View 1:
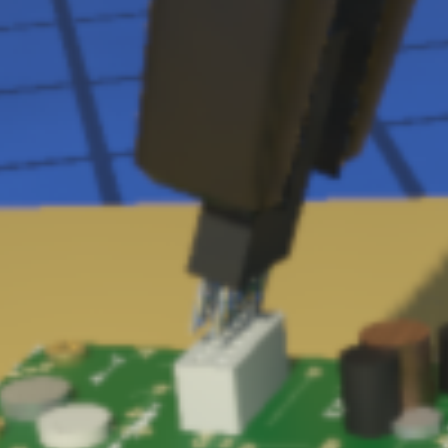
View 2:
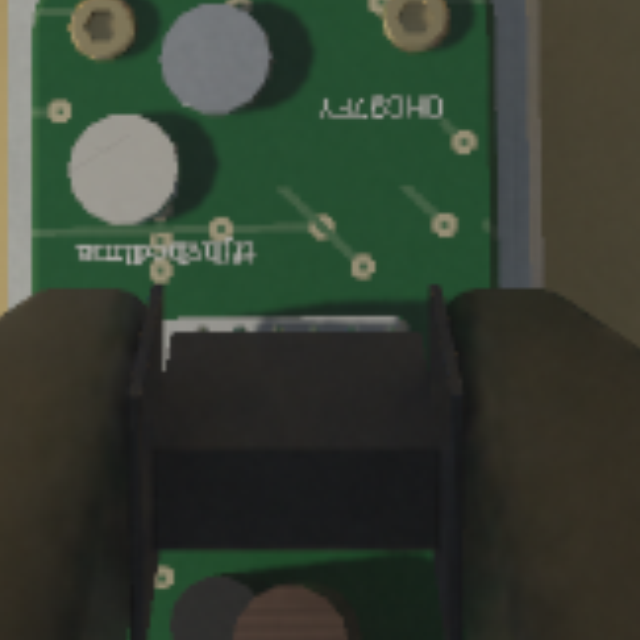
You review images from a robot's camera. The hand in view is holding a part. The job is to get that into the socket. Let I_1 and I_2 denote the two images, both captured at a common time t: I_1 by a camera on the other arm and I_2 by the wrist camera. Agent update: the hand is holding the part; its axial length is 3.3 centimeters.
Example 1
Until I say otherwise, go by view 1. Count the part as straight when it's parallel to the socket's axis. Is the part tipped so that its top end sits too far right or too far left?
right
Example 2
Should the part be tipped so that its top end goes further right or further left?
left
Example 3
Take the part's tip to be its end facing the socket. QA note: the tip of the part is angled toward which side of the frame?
Left
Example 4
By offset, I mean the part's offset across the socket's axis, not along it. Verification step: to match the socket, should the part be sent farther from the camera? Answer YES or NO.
NO
